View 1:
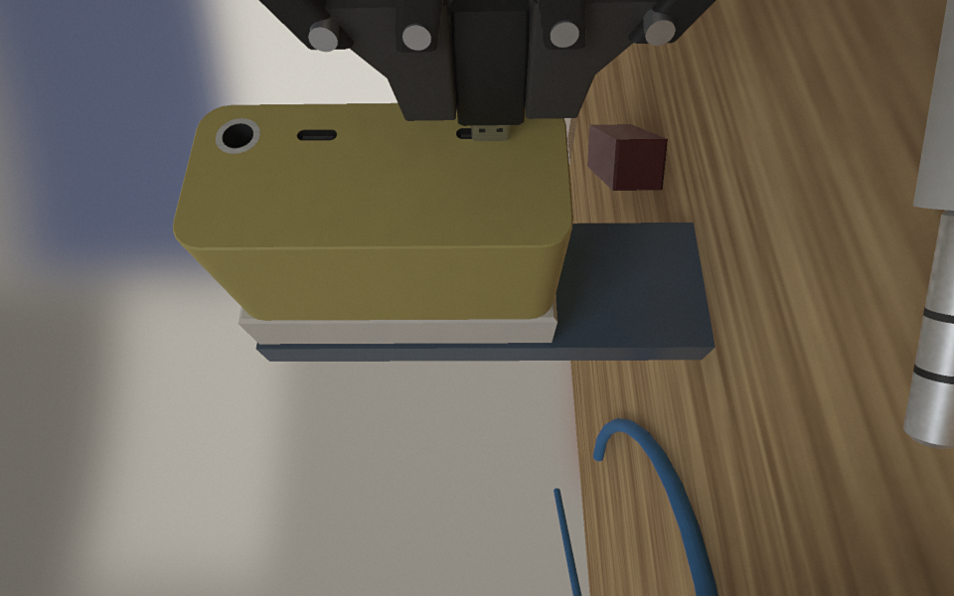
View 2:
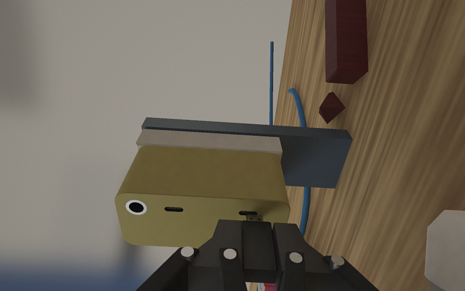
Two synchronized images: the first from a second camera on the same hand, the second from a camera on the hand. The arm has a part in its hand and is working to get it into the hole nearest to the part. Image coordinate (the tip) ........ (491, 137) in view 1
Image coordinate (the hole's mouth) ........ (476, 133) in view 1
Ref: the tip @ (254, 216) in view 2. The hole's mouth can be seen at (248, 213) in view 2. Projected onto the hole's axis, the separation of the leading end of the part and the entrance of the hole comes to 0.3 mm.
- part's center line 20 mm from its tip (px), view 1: (490, 58)
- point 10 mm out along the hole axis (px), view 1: (475, 100)
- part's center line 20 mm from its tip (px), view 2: (257, 250)
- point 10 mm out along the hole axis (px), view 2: (248, 230)
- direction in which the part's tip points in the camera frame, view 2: [0.01, -0.48, 0.88]
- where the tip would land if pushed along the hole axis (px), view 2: (254, 215)
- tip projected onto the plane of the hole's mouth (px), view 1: (491, 138)
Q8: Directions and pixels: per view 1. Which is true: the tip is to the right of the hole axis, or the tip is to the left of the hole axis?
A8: right
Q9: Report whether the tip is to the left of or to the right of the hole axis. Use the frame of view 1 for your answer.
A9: right
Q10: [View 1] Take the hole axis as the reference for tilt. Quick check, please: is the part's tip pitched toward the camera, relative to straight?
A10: Yes
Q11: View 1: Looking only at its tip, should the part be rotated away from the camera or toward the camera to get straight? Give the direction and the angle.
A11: Away from the camera, 5°
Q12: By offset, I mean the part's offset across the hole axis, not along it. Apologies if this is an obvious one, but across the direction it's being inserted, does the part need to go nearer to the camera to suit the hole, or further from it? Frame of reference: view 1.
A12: further
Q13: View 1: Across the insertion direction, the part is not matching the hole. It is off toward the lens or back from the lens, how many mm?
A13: Toward the lens, 1 mm.
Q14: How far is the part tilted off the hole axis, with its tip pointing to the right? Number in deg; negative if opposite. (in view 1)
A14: 0
